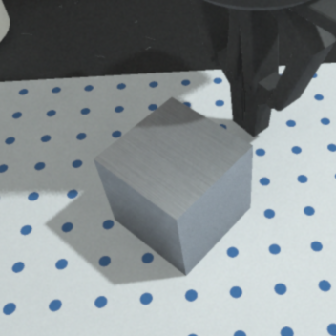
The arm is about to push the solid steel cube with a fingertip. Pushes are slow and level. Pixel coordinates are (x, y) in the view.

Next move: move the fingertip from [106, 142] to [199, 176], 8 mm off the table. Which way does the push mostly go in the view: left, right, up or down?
right

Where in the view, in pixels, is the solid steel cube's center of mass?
[178, 185]

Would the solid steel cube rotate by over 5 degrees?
Yes.
